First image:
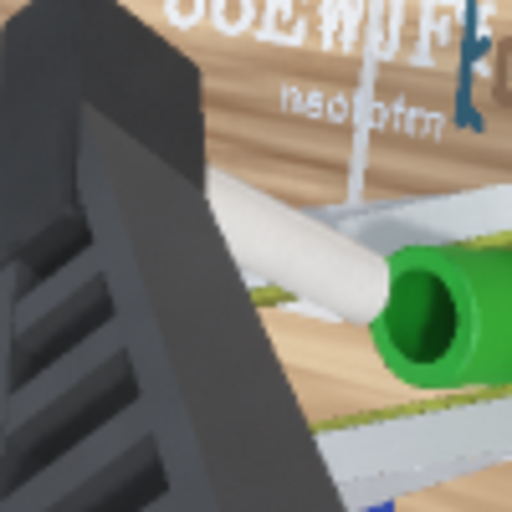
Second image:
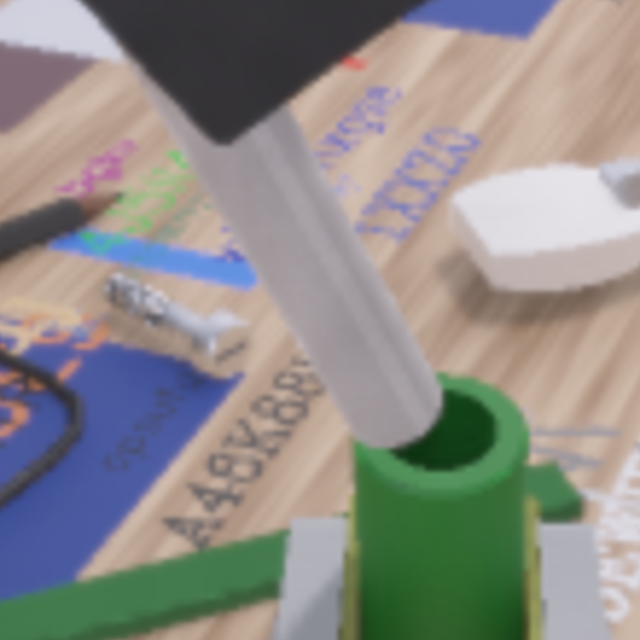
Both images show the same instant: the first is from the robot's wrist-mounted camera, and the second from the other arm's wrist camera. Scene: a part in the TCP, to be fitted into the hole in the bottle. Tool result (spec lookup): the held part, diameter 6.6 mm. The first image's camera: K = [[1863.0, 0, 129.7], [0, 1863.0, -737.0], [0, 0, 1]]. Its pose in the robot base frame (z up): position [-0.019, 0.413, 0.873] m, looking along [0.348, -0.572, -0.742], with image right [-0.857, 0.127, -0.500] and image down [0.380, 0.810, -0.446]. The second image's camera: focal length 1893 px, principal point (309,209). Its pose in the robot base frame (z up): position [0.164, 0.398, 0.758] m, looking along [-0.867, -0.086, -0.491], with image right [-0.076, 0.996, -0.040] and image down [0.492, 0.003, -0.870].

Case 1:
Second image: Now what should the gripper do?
Swing the part's rear end 18.9 degrees right and 7.2 degrees away from the camera, pivoting on its tip. Shift the part 3 mm right and 3 mm away from the camera. Then push it straight in.
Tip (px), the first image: (363,287)
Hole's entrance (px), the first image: (420,315)
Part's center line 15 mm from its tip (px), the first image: (256,231)
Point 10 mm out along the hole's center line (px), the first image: (365,315)
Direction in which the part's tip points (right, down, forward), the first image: [0.72, 0.57, 0.40]
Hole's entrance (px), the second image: (439,429)
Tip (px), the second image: (394,407)
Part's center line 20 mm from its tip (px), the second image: (277,203)
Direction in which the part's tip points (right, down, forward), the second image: [0.37, 0.67, 0.64]
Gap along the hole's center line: 5 mm
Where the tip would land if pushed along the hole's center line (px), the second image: (396,458)
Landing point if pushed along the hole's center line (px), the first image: (389,287)
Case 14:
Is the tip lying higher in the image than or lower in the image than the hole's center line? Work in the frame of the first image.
Higher
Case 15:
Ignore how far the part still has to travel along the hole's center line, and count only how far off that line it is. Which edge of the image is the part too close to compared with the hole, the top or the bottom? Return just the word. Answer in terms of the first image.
top
